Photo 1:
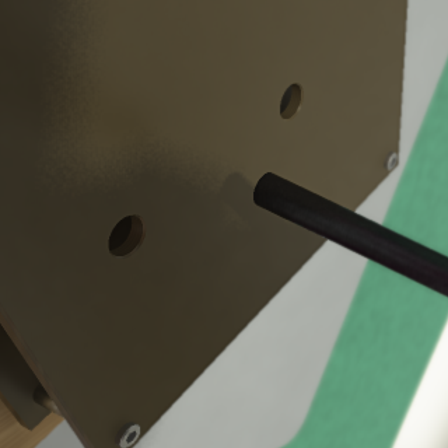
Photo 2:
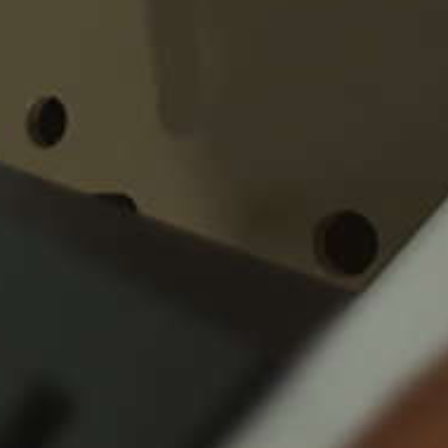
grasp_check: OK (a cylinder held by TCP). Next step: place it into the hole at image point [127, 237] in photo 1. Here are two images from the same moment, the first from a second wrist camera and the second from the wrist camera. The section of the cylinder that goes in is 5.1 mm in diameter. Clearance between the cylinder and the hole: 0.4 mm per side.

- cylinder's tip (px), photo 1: x=264, y=189
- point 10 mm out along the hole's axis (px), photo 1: x=189, y=268
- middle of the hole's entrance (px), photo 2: x=342, y=243
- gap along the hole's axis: 11 mm
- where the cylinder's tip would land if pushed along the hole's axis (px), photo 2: x=192, y=216
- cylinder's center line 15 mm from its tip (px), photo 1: x=356, y=232
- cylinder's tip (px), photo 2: x=117, y=218
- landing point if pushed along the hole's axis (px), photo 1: x=199, y=157
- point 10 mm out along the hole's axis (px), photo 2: x=273, y=247
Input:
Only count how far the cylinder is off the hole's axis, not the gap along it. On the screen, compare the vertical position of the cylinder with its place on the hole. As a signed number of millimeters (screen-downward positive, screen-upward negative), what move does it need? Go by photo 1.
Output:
+14 mm
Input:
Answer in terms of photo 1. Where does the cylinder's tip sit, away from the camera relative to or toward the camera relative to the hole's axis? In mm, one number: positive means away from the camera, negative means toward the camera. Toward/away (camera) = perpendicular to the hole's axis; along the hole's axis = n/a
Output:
6
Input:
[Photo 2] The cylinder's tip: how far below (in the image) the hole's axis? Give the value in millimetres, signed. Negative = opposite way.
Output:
-3
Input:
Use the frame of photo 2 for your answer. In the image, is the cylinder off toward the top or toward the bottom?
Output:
Top
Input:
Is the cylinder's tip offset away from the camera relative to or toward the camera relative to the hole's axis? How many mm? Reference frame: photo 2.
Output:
15 mm away
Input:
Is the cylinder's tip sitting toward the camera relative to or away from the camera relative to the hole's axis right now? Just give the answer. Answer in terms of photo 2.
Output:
away
